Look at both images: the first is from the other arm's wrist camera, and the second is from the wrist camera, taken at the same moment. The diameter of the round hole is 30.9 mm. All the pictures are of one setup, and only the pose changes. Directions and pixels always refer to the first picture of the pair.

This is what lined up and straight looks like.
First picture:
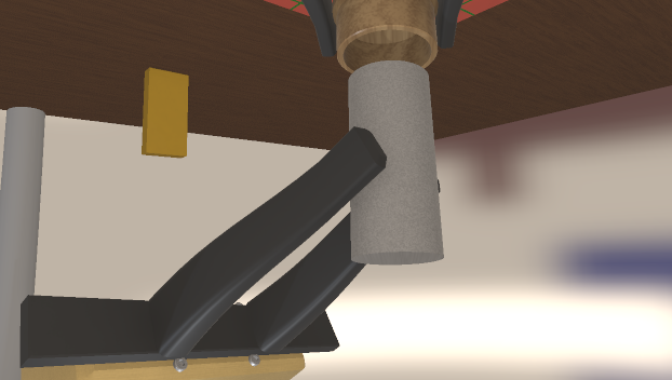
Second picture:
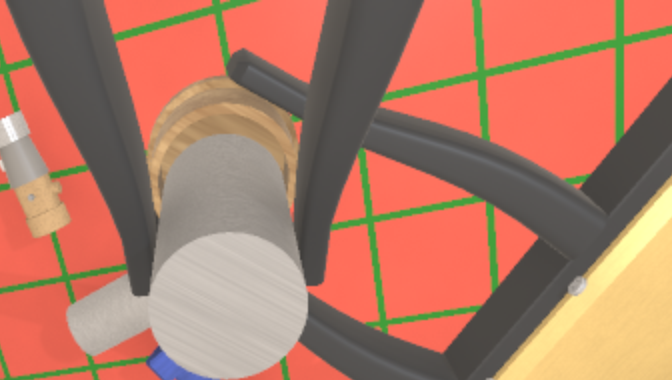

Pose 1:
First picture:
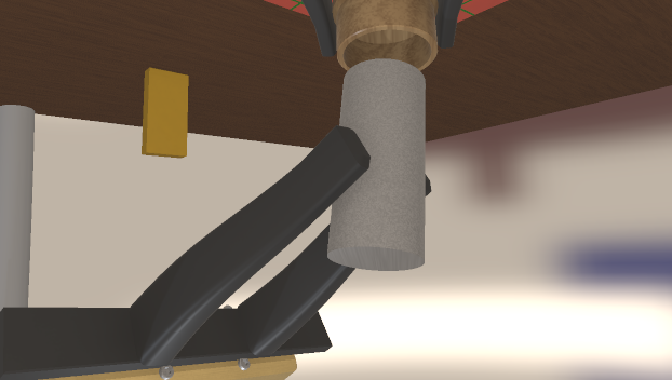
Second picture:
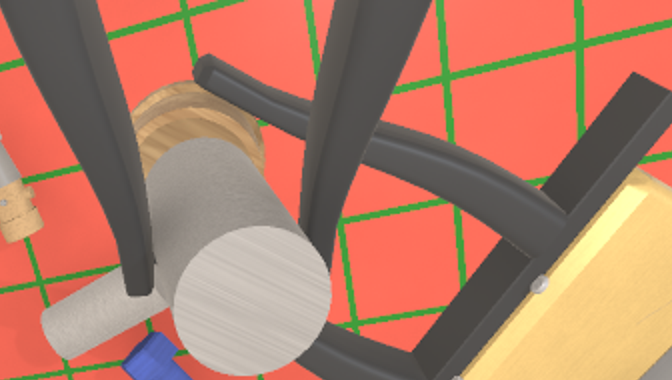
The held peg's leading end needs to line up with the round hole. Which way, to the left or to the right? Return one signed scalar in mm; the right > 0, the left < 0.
1.4
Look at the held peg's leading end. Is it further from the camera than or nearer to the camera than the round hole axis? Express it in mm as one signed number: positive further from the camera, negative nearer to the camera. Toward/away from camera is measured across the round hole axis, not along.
-1.9
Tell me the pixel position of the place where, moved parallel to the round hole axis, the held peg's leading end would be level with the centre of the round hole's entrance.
[382, 53]

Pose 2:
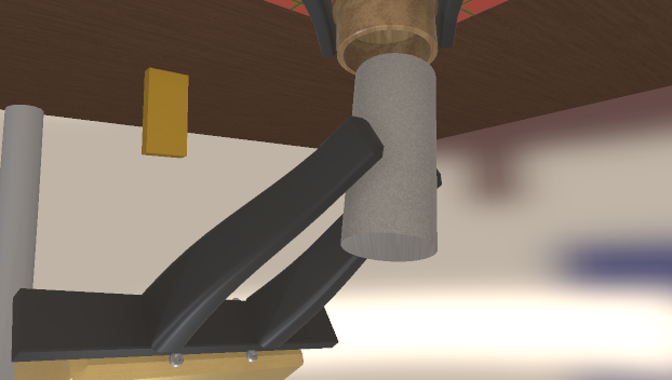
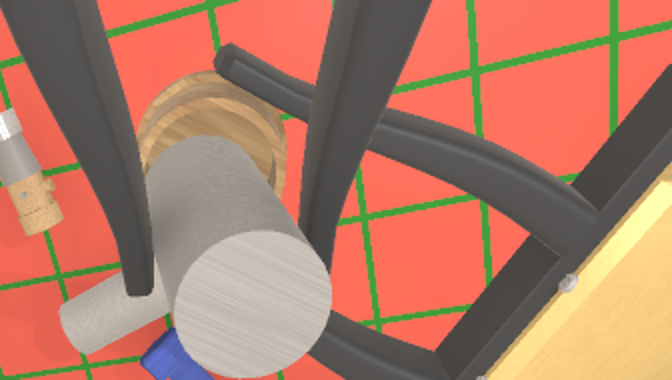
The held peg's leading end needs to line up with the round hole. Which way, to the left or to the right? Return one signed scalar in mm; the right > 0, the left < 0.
-2.4
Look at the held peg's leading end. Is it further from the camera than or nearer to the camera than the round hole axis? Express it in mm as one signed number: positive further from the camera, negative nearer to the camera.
0.9
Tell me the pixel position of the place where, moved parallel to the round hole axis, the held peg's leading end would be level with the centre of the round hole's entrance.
[393, 56]

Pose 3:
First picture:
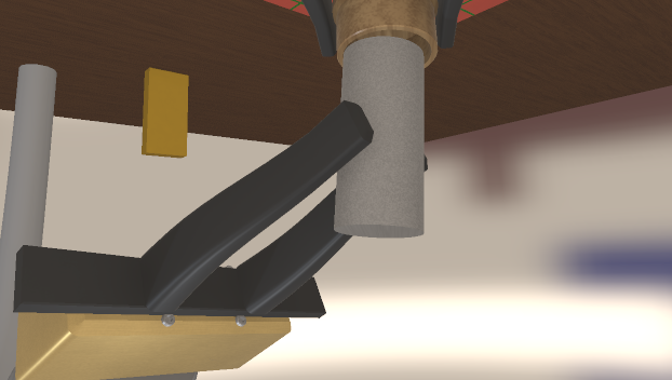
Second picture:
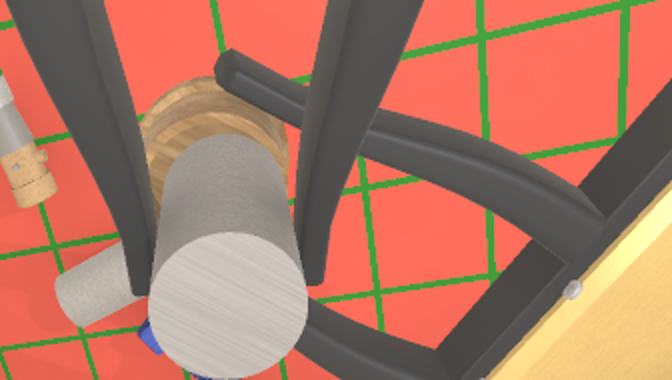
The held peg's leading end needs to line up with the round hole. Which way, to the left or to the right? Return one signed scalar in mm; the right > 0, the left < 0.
1.3
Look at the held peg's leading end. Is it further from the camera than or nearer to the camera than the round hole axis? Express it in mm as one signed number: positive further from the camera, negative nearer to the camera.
-2.5
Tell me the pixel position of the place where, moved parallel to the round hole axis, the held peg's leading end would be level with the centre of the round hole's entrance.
[383, 51]

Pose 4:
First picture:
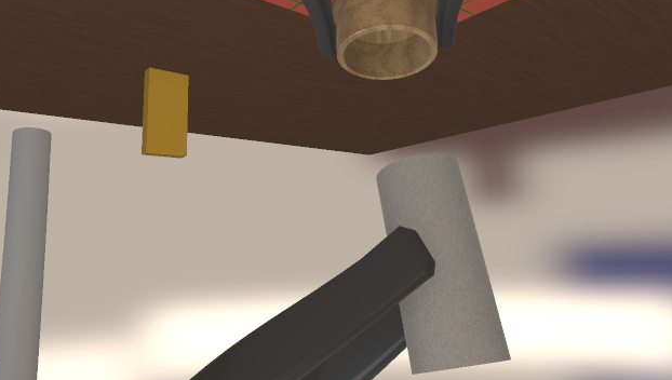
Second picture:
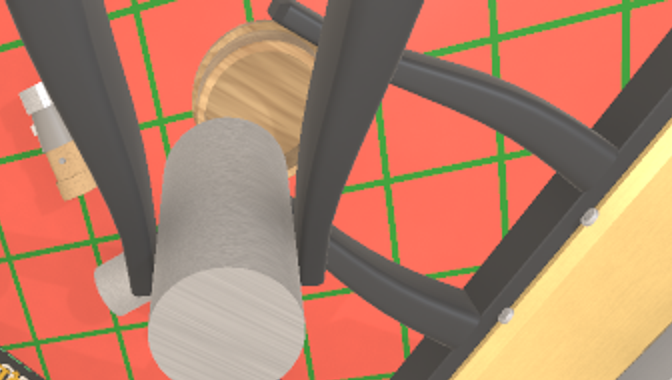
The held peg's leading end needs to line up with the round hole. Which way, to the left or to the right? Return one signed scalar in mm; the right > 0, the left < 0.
-7.8
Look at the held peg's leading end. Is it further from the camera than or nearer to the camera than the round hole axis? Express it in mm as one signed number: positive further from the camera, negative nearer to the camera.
8.0
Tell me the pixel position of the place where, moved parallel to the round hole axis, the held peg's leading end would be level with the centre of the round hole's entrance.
[409, 65]

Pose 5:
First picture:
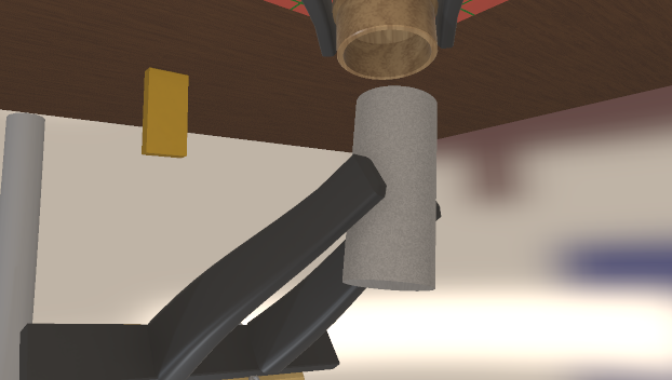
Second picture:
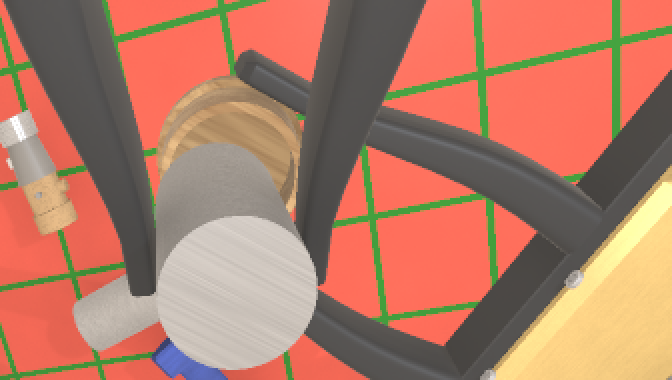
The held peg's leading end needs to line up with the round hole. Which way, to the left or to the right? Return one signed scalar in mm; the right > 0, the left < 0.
-2.3
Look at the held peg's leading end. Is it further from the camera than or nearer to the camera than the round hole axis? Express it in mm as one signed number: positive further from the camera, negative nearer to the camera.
3.2
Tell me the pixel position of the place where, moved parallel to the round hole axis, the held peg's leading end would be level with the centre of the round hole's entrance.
[393, 59]
